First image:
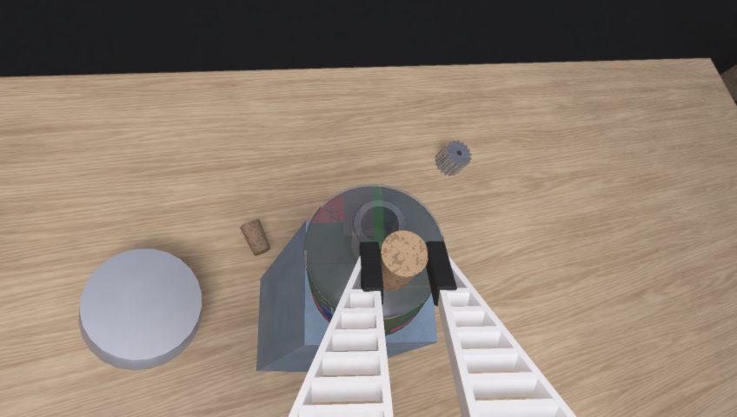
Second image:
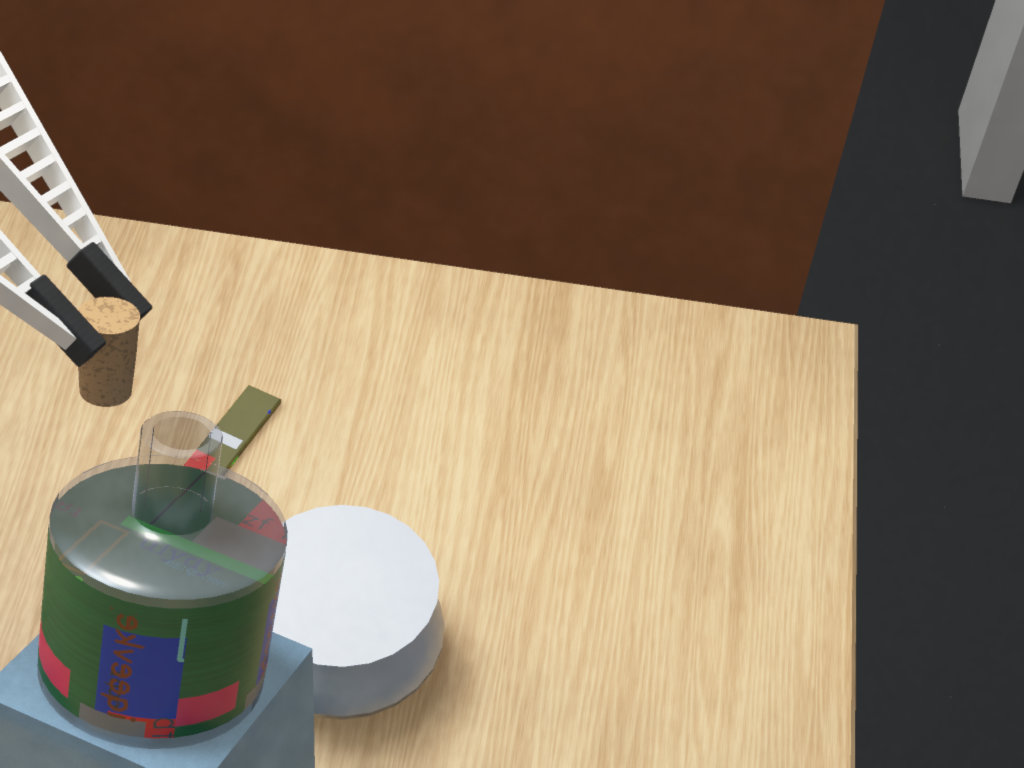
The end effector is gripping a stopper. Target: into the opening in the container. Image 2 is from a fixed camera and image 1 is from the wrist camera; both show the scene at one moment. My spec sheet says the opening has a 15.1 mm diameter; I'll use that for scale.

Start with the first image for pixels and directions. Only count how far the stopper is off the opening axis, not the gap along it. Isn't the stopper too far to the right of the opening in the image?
Yes
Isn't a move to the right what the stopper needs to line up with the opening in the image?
No
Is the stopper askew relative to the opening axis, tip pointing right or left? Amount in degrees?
left, 5.7°
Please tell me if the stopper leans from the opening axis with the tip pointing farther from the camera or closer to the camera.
closer
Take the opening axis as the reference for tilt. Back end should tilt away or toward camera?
toward
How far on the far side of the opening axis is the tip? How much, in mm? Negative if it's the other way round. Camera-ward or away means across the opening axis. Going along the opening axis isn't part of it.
-20.3
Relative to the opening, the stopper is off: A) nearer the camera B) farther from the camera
A
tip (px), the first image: x=390, y=273
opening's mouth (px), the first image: x=379, y=223
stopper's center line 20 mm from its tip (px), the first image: x=402, y=257
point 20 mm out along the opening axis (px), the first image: x=383, y=203
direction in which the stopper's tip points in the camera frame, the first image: [-0.15, 0.38, 0.91]
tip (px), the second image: x=105, y=390
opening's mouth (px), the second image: x=181, y=433
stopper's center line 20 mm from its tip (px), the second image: x=107, y=329
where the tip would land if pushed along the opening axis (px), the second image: x=103, y=408
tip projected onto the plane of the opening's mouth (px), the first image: x=389, y=277
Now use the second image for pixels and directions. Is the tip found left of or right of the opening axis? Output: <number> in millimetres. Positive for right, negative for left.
-20.7
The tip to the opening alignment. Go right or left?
right
